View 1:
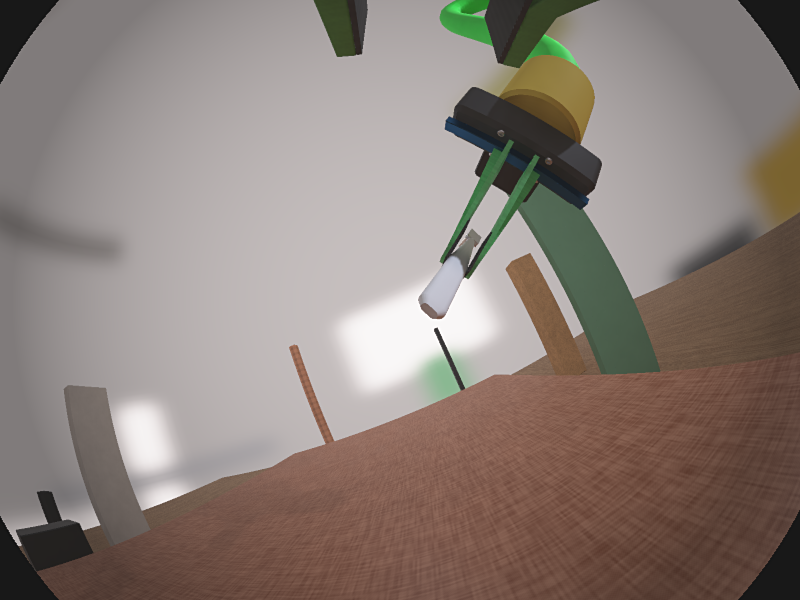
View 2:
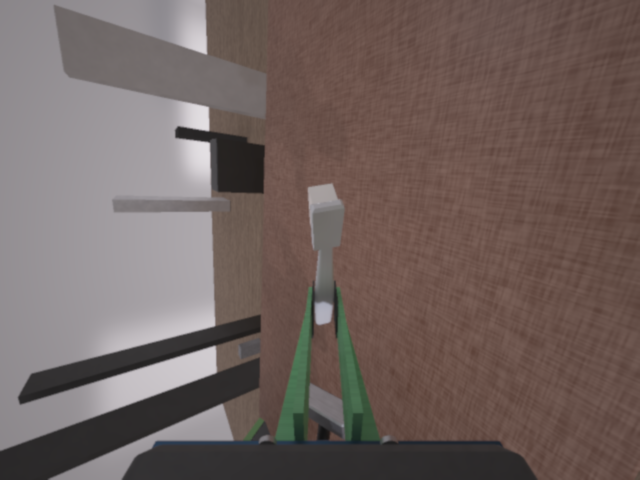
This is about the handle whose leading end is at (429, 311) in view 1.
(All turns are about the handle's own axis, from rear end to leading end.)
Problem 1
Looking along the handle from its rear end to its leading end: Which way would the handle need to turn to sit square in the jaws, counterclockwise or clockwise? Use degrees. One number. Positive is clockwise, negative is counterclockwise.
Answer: 12.5
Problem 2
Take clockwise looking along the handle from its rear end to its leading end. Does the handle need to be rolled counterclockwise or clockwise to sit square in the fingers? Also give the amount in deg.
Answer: Clockwise, 12.5°
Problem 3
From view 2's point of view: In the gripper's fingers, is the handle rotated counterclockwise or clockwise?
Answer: Counterclockwise
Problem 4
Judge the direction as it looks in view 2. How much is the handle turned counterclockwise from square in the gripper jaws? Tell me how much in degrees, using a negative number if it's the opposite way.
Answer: 12.5
